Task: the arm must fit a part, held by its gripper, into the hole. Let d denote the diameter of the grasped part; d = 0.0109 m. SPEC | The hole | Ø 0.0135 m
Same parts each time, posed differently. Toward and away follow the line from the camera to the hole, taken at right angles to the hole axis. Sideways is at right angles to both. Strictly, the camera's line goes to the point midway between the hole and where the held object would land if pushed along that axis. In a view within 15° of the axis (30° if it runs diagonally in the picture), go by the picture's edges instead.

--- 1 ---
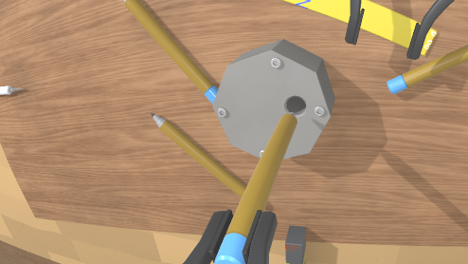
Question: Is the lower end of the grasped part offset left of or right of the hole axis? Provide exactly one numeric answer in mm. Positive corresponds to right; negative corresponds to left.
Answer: 0.0

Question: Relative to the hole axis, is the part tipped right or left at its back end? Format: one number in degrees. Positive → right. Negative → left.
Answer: -0.1
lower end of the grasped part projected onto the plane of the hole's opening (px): [295, 106]

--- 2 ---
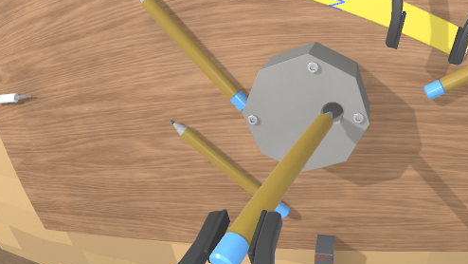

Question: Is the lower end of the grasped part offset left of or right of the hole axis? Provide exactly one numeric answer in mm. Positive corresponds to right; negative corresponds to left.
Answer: -0.9

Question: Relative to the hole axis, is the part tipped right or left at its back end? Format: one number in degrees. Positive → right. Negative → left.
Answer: -12.3
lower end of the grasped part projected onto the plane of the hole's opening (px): [332, 110]

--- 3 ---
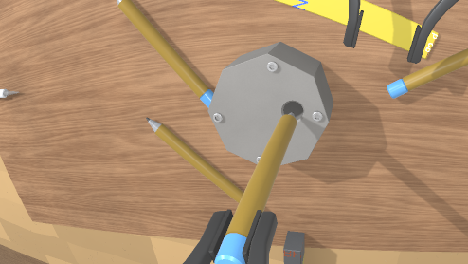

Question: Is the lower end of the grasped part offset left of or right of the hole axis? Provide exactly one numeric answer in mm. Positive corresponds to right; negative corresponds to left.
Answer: 0.0

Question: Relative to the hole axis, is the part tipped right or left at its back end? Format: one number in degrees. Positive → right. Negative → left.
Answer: 0.0
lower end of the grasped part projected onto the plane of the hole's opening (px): [293, 111]

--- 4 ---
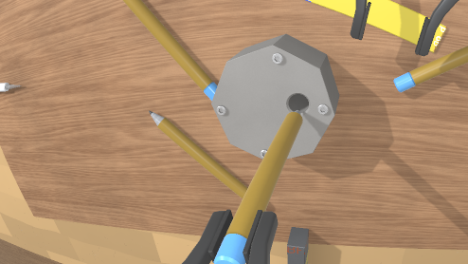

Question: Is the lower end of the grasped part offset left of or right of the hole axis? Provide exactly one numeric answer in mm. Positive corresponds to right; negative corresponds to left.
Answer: 2.1

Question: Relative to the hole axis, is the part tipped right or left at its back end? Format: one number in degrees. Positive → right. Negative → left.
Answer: -1.0
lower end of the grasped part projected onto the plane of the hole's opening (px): [299, 109]

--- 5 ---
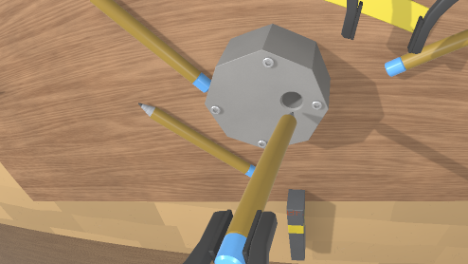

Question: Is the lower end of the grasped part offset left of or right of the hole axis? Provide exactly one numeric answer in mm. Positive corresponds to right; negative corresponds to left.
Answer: 1.6

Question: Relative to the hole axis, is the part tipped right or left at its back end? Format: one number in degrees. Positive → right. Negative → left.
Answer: -6.8
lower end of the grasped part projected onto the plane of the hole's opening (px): [293, 107]

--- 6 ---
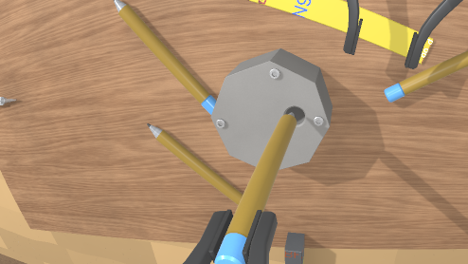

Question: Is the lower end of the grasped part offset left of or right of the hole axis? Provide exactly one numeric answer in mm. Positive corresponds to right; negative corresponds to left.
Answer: -2.4

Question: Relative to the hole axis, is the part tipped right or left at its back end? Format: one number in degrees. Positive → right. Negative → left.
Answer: -1.8
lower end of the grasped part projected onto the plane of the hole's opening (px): [294, 108]

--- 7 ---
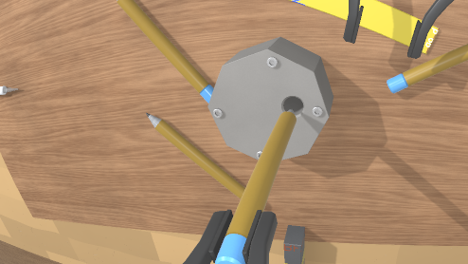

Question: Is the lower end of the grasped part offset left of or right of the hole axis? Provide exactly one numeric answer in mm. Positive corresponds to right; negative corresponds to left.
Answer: 0.2

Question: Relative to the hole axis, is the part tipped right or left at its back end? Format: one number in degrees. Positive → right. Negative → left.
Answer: 0.0
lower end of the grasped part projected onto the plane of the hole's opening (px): [293, 107]

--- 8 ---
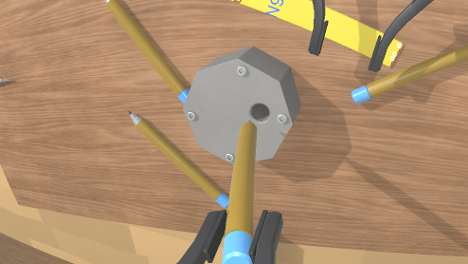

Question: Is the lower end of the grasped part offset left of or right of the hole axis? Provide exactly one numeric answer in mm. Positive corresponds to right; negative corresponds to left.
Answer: -2.9

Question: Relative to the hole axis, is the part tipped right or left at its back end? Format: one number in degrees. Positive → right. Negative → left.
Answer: 14.3
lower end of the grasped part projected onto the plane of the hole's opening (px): [255, 112]
